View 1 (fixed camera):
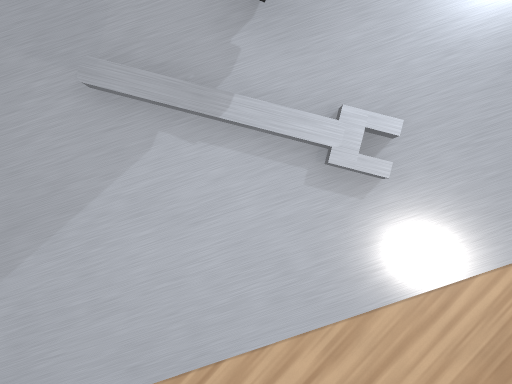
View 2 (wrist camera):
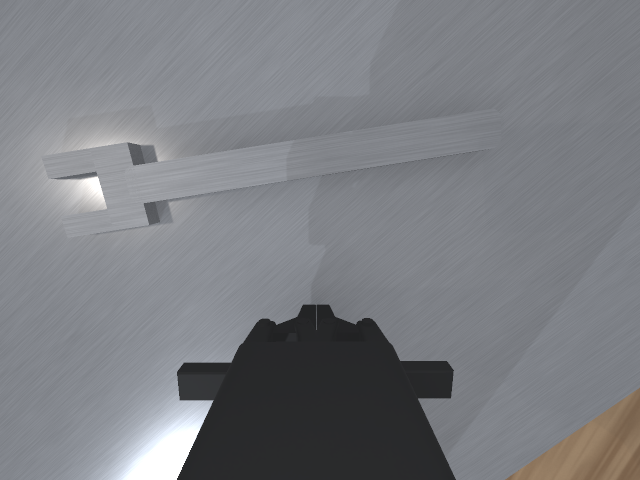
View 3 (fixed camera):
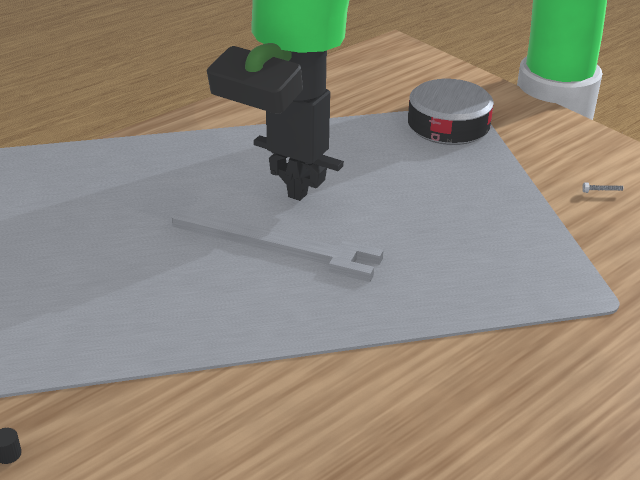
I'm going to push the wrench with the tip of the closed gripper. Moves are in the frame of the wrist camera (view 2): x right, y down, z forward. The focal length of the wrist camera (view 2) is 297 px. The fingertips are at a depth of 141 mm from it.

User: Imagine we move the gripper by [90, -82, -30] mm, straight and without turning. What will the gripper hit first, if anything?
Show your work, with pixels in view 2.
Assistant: Path of the gripper's tip: [316, 317] to [556, 117]
Height above the table: 5 mm to 20 mm
Nothing is in the way.
Answer: Nothing
